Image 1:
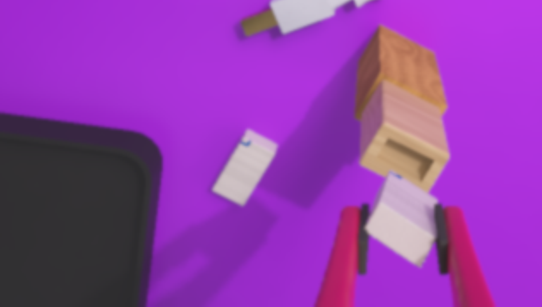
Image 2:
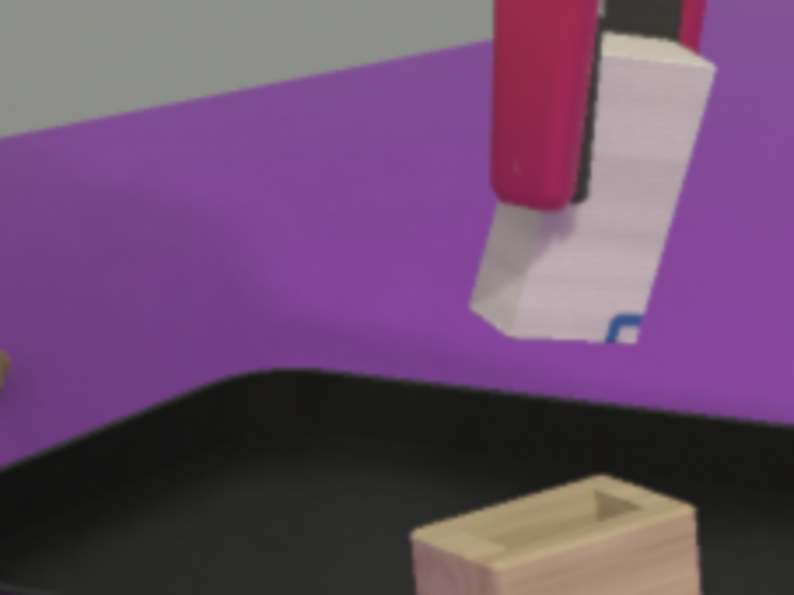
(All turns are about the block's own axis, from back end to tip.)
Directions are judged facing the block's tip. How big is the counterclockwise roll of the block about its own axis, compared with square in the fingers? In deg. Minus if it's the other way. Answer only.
30
